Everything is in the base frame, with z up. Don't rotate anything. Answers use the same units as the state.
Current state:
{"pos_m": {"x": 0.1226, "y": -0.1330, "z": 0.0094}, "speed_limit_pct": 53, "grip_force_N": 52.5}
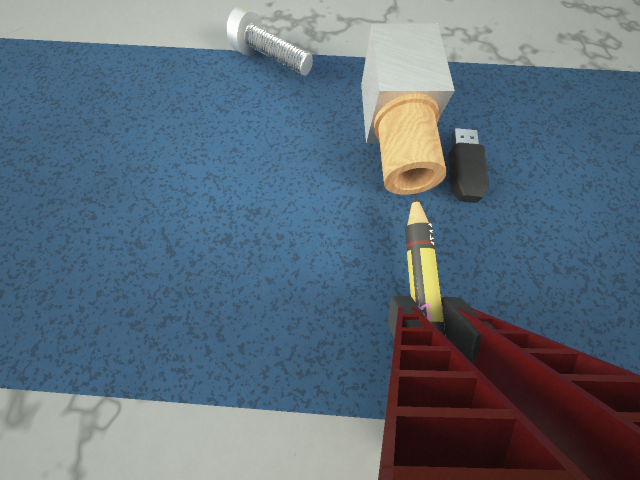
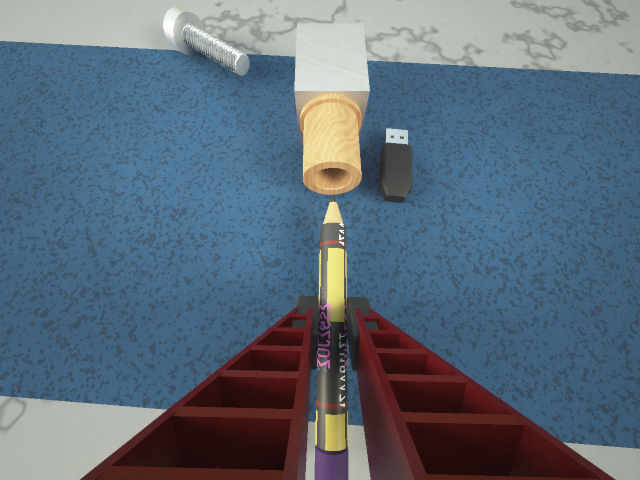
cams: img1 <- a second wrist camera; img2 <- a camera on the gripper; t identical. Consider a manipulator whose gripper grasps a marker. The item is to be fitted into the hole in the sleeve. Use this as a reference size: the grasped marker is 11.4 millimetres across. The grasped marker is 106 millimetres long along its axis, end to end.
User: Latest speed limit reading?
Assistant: 53%
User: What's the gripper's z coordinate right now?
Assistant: 0.0094 m
